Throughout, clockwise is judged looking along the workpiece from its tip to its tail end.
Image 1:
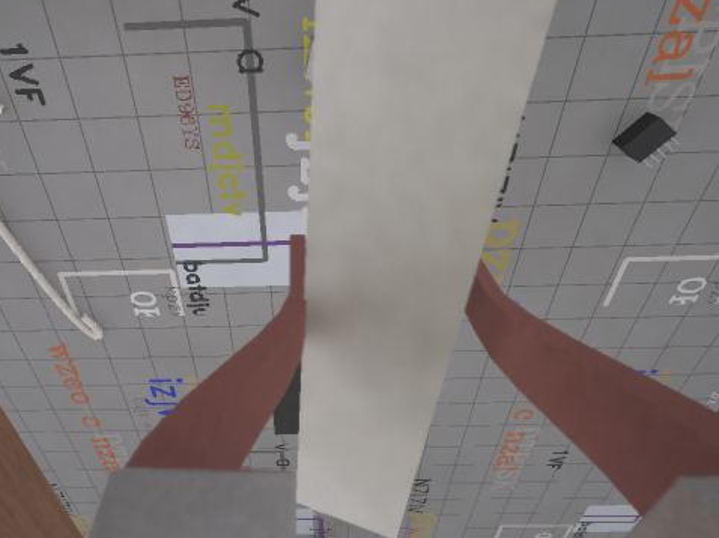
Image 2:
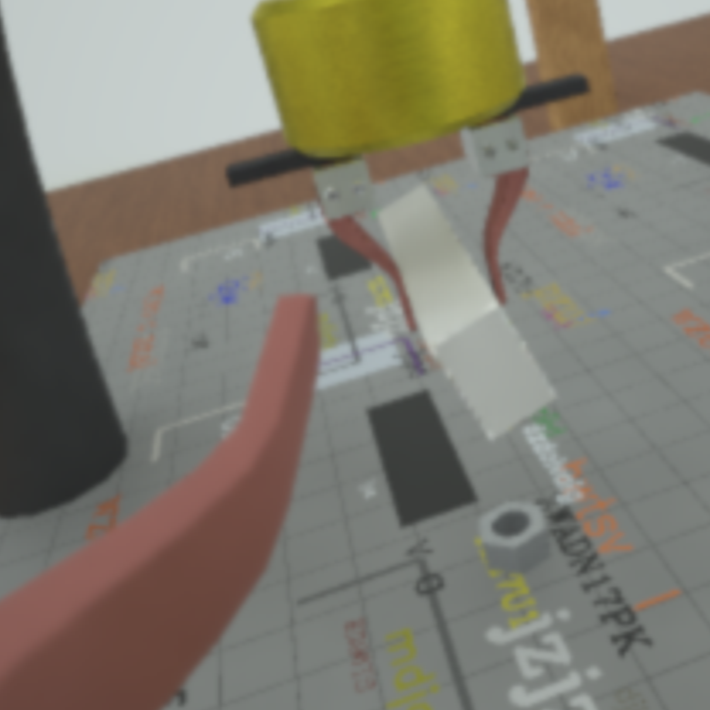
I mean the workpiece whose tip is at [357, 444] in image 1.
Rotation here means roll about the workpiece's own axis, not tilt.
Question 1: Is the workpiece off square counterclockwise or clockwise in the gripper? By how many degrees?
counterclockwise, 18°
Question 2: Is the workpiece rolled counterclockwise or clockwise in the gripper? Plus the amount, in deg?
counterclockwise, 18°
